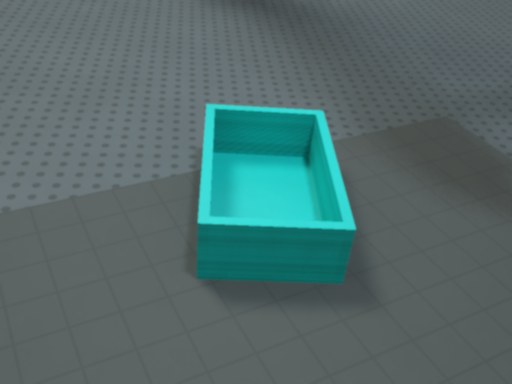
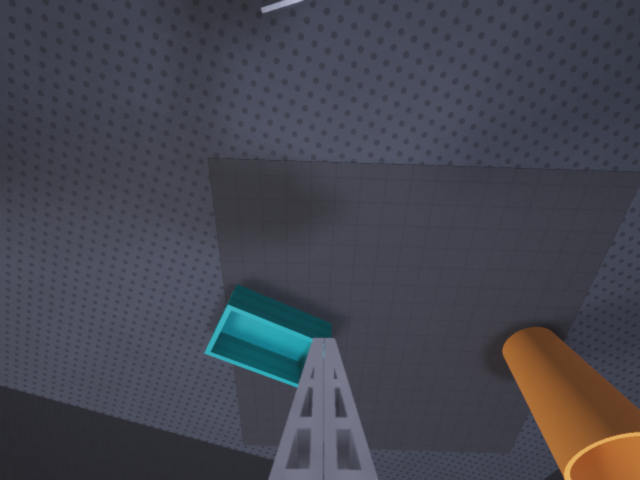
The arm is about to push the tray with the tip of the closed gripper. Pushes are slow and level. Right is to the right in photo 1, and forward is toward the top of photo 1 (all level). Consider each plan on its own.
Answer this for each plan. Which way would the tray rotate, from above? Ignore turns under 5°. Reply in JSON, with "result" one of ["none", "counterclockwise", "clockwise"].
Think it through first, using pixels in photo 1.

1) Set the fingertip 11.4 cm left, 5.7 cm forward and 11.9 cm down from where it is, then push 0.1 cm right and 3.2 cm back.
Center of mass: (266, 191)
Path: (259, 118) to (262, 150)
Looking along the push, its line passes 0.1 cm right of the center of mass.
That leaves almost no lever to turn it.
Answer: {"result": "none"}

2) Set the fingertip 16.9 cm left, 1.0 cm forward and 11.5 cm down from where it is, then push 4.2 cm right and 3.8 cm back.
Center of mass: (266, 191)
Path: (142, 150) to (229, 206)
Looking along the push, its line passes 2.4 cm right of the center of mass.
Pushing on the right turns it counterclockwise.
Answer: {"result": "counterclockwise"}
